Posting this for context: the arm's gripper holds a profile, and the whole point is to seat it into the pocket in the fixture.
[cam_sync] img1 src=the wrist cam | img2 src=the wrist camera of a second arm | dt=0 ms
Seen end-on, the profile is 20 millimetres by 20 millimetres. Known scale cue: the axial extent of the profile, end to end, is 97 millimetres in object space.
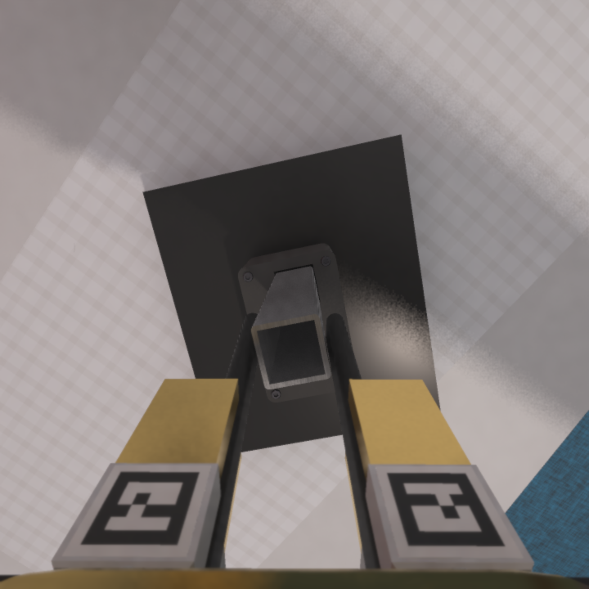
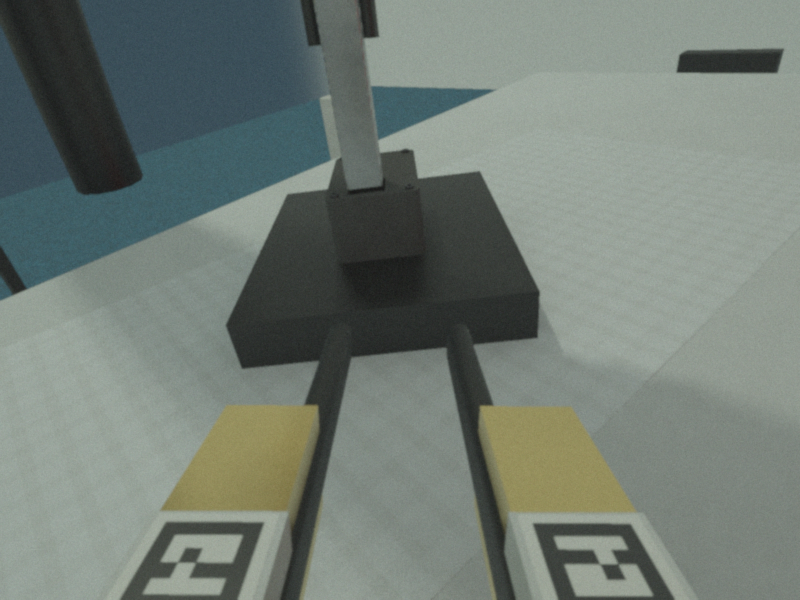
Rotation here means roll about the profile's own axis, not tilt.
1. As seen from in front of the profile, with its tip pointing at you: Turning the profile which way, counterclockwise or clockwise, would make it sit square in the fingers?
Counterclockwise

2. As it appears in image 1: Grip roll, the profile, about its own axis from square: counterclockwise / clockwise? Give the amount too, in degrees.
Counterclockwise, 12°

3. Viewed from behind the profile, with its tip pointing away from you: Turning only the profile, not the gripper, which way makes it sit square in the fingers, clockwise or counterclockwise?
Clockwise
